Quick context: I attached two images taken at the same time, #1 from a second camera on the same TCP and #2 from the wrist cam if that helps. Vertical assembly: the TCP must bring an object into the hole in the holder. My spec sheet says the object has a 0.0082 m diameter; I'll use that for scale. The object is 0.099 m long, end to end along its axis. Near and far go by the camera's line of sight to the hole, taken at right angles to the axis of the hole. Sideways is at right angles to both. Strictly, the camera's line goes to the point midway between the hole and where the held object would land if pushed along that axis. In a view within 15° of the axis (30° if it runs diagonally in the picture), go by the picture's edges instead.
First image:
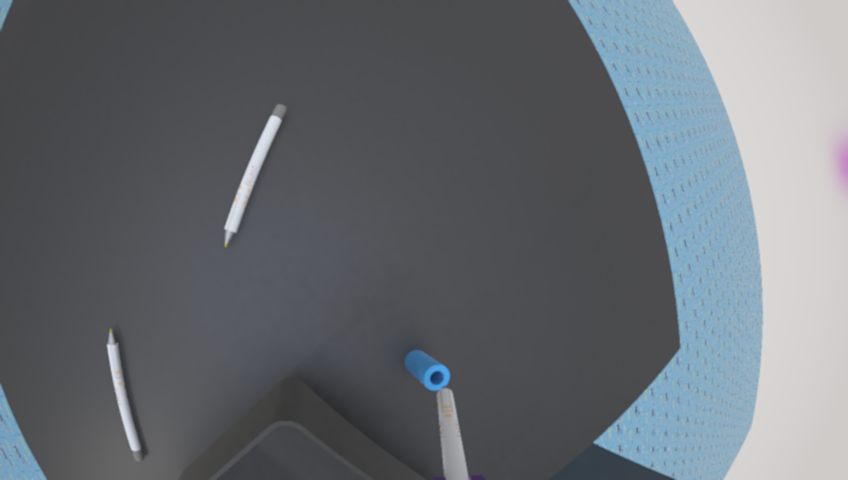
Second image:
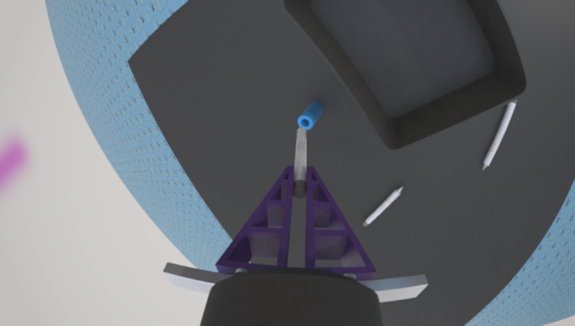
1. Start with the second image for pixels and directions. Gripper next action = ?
Tilt the object's tail end 13° left and 16° away from the camera, pivoting on its leading end. Shift the object 1.5 mm away from the camera. Then push it straight in.
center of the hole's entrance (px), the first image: (437, 377)
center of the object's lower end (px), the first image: (443, 386)
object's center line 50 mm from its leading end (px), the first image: (450, 438)
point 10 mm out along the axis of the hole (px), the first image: (443, 383)
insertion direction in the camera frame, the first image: [-0.34, 0.09, 0.94]
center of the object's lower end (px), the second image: (301, 126)
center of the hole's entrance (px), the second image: (305, 122)
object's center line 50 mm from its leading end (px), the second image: (301, 152)
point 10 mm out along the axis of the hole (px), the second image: (301, 127)
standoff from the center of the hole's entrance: 10.8 mm
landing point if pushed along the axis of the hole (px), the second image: (305, 121)
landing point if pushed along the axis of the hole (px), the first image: (436, 380)
